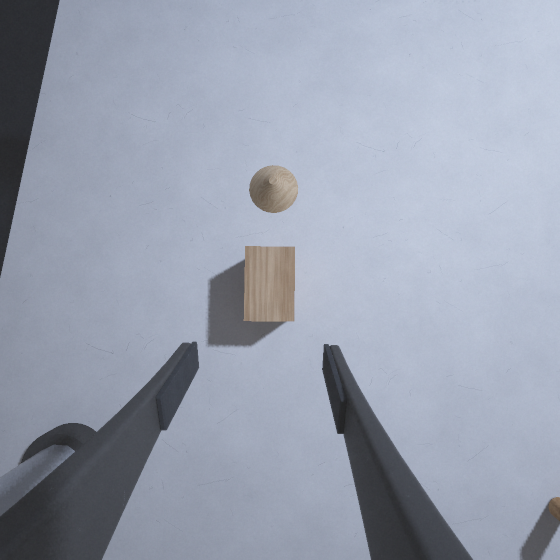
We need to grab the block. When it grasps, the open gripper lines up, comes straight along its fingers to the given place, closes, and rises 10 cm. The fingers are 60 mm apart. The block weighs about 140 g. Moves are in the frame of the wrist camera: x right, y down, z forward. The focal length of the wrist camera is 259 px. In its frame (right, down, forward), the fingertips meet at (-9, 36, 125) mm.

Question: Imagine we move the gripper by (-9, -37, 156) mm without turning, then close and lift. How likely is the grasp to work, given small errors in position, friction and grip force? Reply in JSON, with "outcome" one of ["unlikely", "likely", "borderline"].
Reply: {"outcome": "unlikely"}

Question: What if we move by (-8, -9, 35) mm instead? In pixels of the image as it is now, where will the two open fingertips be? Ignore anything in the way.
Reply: (203, 323) and (300, 325)

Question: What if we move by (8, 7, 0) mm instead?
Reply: (215, 369) and (339, 372)

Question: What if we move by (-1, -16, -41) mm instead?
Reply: (157, 342) and (341, 345)

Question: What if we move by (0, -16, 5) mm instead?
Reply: (201, 319) and (321, 321)
